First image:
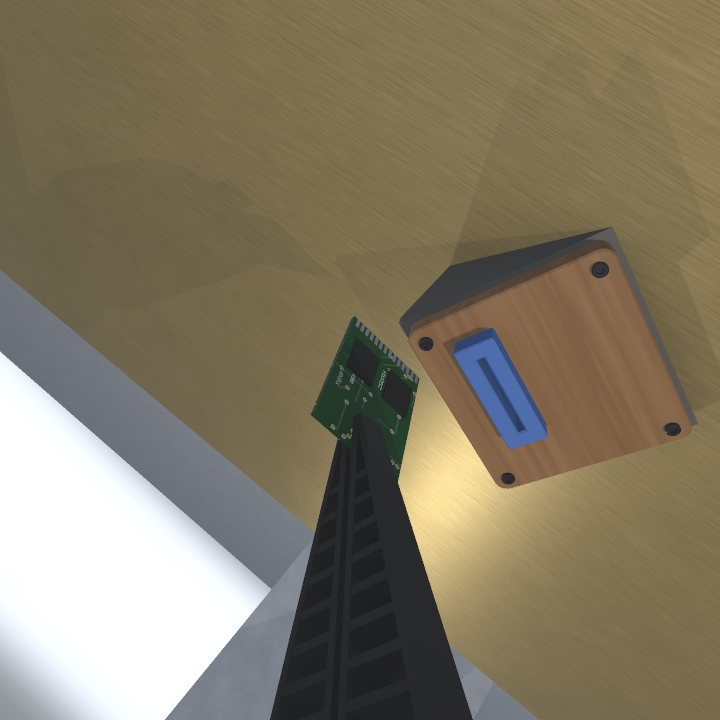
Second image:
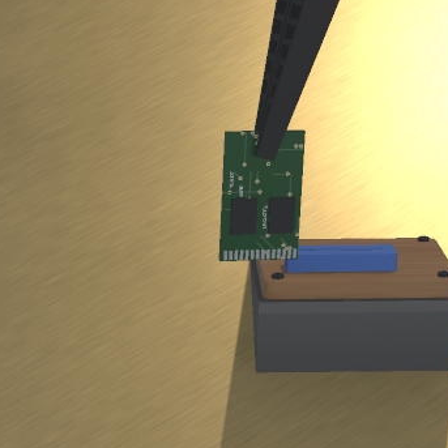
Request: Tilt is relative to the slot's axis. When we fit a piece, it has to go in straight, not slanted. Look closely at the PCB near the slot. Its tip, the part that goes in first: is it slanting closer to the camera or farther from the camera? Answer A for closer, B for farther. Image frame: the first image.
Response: A

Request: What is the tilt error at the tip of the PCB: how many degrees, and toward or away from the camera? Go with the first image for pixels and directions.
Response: 3° toward the camera

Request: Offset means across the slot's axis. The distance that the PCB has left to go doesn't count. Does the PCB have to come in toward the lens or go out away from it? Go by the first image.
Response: out

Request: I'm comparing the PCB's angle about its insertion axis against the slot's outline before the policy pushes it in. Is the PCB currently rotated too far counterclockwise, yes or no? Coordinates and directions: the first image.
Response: Yes.

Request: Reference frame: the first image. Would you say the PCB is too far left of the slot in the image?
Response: Yes

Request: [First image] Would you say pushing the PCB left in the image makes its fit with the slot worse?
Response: Yes
